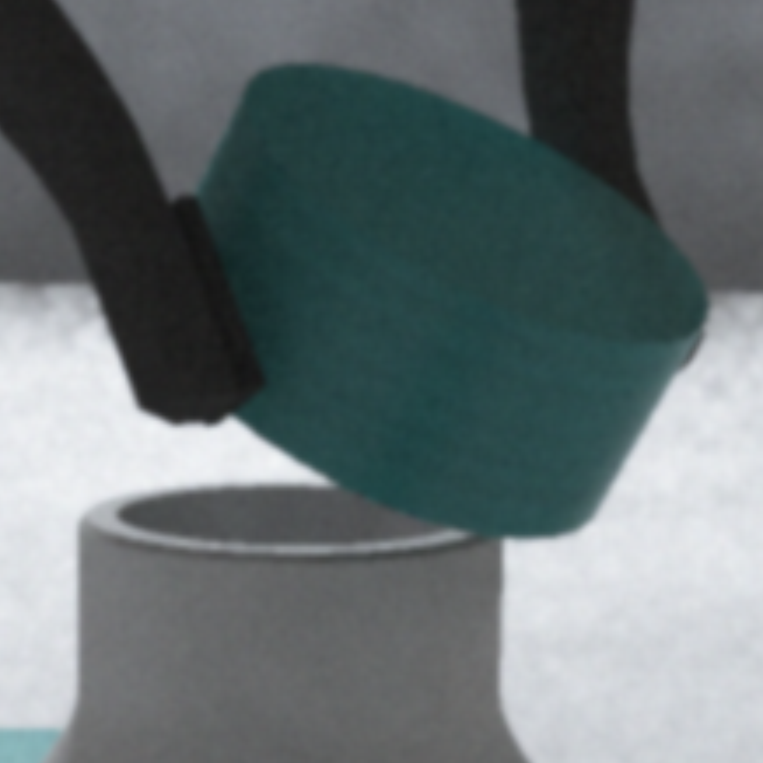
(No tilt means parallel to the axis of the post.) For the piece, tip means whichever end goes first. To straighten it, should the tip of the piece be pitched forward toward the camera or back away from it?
The tip should be pitched forward toward the camera.
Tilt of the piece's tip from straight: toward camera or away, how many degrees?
Away, 16°
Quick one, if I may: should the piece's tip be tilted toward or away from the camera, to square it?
Toward
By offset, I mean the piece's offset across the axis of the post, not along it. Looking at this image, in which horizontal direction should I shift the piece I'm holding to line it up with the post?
To the left.
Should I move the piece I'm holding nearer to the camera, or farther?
I should move it farther.
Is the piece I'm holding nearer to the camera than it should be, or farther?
It's nearer than it should be.
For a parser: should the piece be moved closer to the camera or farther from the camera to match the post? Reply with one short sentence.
It should be moved farther from the camera.
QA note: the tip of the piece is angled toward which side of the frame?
Left
